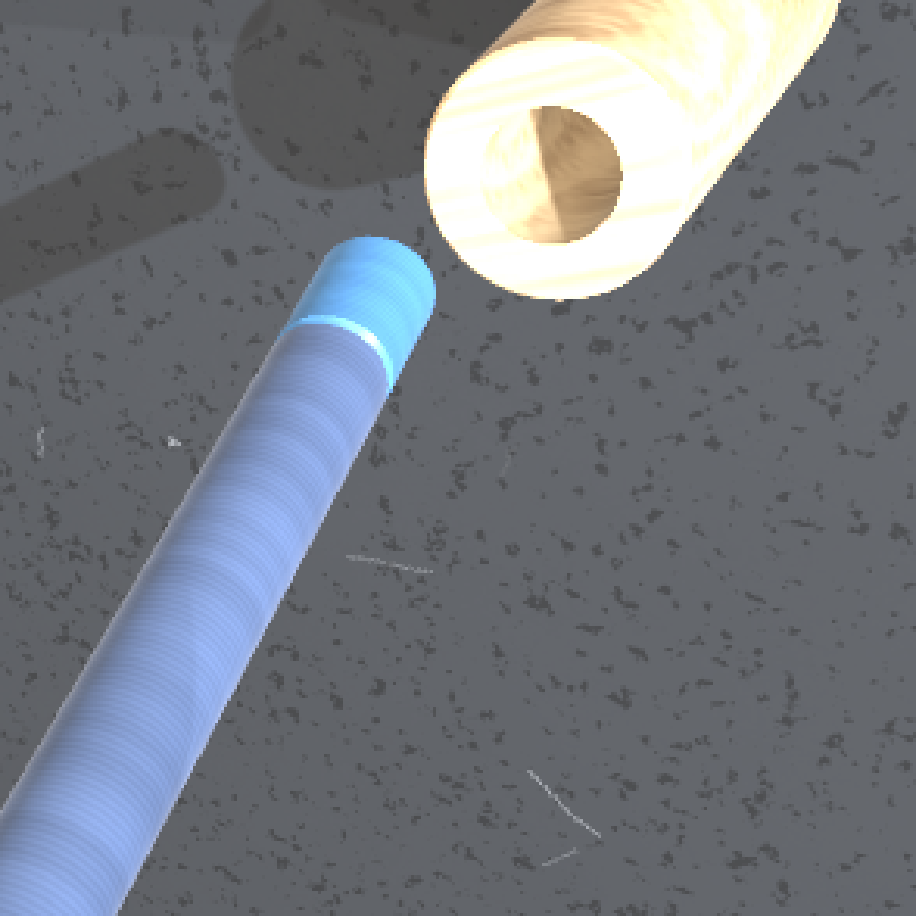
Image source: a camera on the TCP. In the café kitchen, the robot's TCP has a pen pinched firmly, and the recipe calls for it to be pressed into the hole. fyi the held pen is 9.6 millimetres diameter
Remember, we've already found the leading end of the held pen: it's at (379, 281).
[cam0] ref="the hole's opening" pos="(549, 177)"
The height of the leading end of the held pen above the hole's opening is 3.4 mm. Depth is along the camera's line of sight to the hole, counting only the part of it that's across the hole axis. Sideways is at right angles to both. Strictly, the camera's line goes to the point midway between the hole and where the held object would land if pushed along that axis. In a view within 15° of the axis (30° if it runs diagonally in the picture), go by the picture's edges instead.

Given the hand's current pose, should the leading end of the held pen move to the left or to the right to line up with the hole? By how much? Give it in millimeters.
4.4 mm right
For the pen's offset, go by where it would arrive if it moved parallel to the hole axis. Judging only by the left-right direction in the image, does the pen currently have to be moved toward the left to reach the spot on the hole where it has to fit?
No
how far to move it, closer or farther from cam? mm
closer, 13.7 mm
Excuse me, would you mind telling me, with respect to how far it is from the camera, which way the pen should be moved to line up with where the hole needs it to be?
Nearer the camera
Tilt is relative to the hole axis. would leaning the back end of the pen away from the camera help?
no
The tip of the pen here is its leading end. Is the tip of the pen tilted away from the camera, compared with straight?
No
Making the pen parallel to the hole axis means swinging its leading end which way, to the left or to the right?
right
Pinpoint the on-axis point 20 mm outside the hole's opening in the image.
(441, 301)
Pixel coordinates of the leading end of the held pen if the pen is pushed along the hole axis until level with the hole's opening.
(397, 262)
